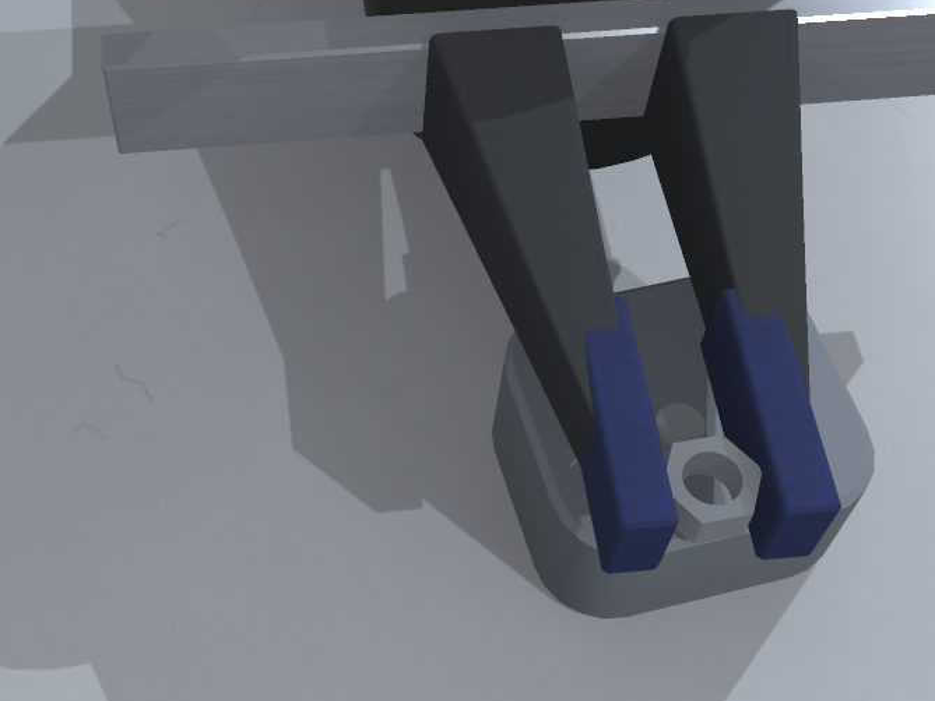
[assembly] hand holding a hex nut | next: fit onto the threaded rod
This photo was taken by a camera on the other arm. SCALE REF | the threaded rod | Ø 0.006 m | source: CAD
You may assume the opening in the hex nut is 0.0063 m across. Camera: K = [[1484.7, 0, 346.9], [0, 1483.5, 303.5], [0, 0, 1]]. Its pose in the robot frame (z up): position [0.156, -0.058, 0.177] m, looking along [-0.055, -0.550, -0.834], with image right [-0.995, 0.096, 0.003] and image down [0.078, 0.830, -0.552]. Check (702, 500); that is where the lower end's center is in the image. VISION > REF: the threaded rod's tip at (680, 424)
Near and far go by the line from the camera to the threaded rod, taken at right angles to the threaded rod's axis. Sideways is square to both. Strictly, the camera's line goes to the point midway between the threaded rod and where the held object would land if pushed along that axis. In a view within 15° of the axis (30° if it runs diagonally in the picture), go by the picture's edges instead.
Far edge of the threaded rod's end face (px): (689, 404)
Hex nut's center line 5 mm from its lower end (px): (712, 478)
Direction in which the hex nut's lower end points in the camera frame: [0.00, 0.57, 0.82]
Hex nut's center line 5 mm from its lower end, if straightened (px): (712, 479)
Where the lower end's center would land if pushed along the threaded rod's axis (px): (700, 506)
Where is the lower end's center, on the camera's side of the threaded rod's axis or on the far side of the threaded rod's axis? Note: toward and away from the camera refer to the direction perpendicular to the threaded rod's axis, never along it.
Camera's side
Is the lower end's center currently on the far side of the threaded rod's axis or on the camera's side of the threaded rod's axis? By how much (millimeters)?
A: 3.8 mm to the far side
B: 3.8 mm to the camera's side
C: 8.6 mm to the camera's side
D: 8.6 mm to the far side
C
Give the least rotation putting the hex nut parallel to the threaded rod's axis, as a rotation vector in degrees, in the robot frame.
[-1, 0, 0]
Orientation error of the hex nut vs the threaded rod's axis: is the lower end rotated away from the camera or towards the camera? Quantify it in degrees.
Towards, 1 degree
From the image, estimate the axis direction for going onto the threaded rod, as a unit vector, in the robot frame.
[0.00, 0.00, -1.00]
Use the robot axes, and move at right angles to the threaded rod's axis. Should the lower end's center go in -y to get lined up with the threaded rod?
Yes
